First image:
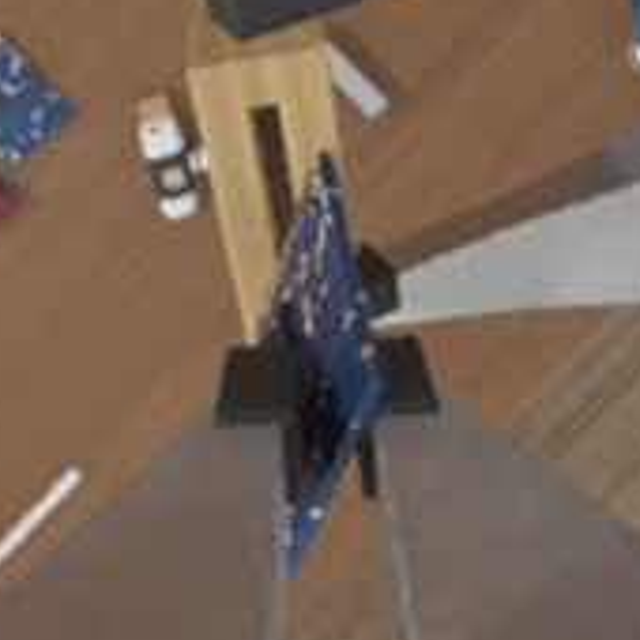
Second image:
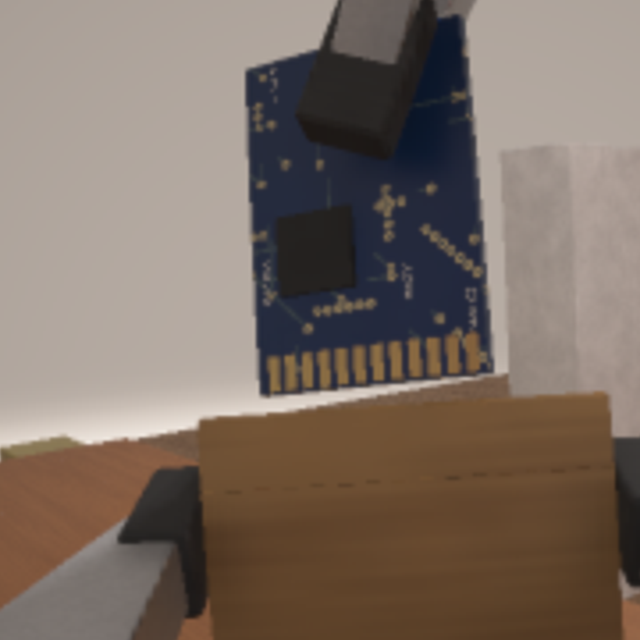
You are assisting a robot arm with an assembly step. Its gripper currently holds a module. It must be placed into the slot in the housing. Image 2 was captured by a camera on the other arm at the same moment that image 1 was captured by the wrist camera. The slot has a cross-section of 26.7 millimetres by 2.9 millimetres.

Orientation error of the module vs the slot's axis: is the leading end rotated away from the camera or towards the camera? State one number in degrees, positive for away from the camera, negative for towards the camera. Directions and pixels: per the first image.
0

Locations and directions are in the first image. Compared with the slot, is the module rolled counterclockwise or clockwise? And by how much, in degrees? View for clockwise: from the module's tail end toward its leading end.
25° clockwise

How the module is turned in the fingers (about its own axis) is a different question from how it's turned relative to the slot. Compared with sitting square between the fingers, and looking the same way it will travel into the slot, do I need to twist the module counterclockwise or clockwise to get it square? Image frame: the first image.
counterclockwise

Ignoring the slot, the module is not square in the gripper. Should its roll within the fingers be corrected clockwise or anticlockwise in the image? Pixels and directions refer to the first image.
Anticlockwise

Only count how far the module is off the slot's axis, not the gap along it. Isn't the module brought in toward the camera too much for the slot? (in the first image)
No

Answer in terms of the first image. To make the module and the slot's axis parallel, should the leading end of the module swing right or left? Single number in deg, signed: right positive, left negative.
0
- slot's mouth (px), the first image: (284, 211)
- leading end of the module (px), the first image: (290, 244)
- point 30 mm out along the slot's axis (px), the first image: (310, 394)
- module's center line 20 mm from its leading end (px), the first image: (308, 362)
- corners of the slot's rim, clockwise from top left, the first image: (252, 111), (279, 106), (312, 299), (289, 303)
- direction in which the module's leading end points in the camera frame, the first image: [-0.11, -0.65, 0.75]
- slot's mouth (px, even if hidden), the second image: (403, 408)
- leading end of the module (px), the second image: (371, 386)
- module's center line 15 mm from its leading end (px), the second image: (361, 238)
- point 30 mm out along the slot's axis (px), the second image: (384, 120)
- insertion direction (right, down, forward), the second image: [0.07, 1.00, -0.01]
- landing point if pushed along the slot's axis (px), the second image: (372, 410)
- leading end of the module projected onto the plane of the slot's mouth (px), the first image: (288, 232)

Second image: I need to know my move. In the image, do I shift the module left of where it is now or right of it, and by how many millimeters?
Right of it, 3.0 mm

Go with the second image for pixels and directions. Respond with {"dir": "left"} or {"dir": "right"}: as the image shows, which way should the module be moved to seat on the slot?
{"dir": "right"}
